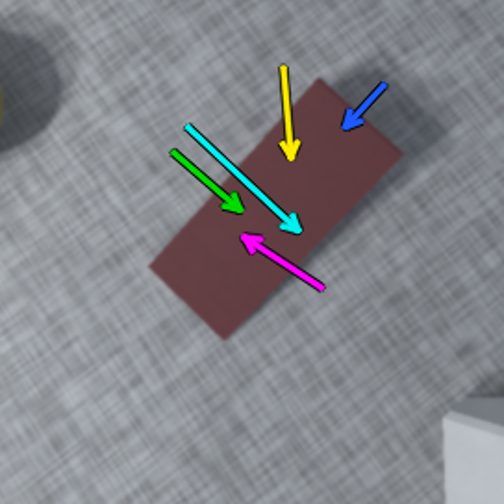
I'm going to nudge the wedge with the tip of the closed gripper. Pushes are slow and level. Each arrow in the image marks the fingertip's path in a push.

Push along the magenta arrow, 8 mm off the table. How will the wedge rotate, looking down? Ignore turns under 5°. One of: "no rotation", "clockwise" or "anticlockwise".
clockwise
